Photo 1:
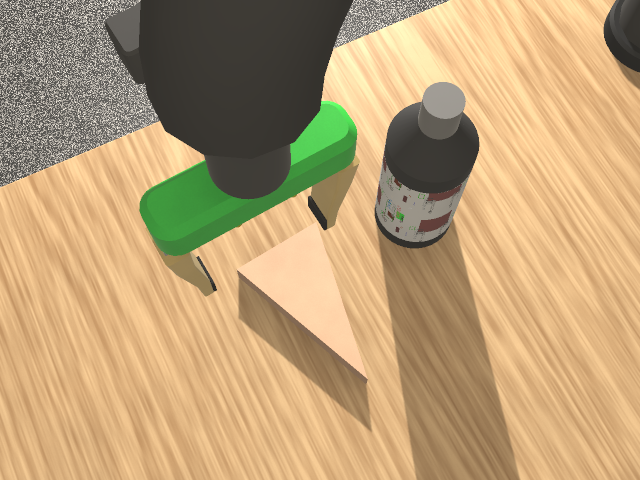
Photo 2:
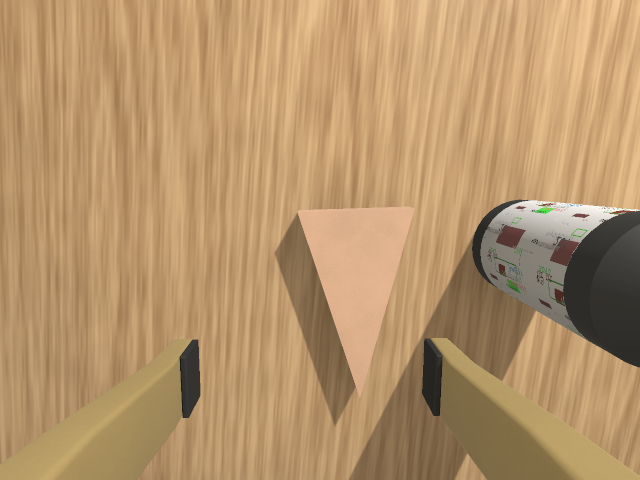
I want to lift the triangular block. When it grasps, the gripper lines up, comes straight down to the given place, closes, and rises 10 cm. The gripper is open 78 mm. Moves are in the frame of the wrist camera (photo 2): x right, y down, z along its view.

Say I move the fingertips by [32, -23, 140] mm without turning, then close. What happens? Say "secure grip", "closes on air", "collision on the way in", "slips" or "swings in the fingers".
secure grip
